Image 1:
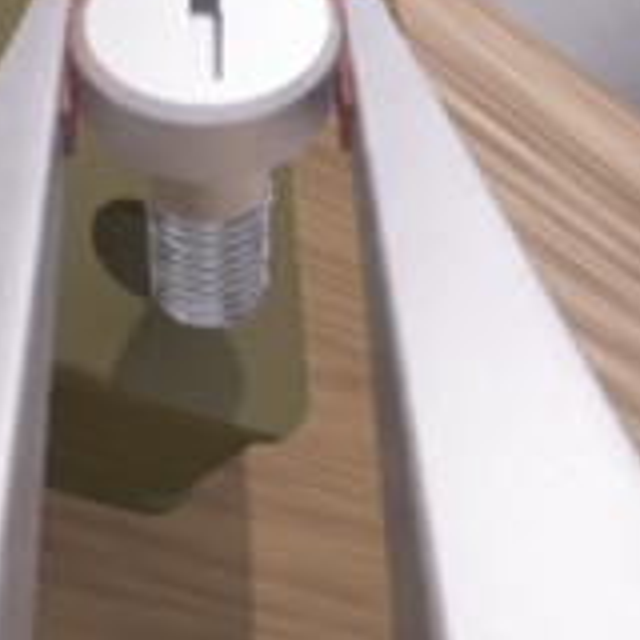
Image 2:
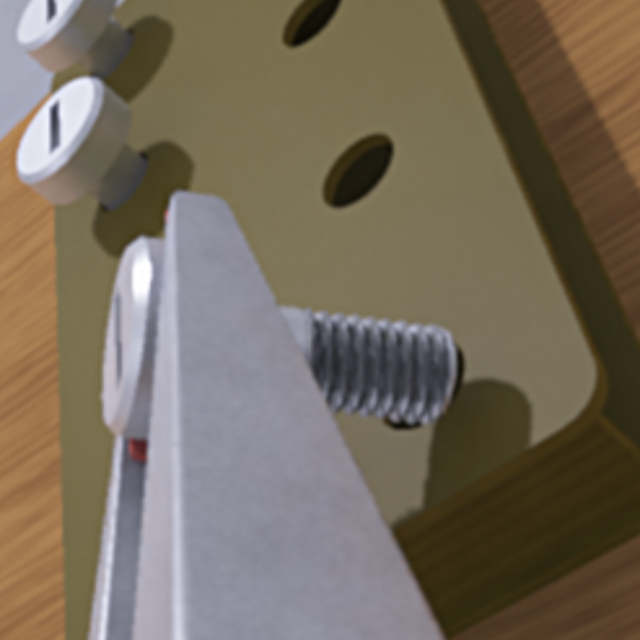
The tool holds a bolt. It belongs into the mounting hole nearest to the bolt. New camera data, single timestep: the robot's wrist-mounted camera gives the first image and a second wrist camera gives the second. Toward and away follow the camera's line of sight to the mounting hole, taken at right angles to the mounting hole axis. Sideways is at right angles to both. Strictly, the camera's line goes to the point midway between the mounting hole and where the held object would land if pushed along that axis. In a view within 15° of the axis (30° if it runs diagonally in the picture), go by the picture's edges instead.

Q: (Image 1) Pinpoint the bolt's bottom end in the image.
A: [209, 285]
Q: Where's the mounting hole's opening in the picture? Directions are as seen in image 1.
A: [145, 249]
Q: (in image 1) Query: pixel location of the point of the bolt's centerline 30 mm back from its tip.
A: [206, 86]
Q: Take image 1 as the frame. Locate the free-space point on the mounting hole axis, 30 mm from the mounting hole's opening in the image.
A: [314, 90]
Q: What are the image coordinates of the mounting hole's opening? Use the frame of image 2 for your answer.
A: [420, 384]
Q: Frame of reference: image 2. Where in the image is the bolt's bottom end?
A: [438, 376]
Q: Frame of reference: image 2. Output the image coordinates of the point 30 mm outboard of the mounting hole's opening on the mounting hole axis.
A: [264, 253]
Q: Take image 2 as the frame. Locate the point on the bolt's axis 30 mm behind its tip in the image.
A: [191, 345]
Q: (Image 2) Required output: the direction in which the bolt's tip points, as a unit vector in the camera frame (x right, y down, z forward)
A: [0.98, 0.11, 0.16]
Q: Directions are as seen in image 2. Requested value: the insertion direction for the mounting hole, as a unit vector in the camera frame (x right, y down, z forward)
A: [0.70, 0.45, 0.55]
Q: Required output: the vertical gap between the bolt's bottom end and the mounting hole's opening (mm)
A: 4.9 mm
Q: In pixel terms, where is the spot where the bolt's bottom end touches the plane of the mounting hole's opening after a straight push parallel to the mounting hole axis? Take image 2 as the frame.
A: [461, 397]
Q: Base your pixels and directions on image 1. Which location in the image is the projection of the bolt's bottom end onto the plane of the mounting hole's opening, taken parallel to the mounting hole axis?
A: [182, 307]
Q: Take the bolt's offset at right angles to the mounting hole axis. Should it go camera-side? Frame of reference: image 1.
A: No.
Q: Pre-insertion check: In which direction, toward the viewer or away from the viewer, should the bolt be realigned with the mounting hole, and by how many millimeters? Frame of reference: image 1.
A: Away from the viewer, 1.9 mm
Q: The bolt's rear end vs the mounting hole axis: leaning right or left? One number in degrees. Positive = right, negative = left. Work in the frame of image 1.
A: -28
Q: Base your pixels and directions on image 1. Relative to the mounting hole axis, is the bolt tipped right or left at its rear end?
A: left
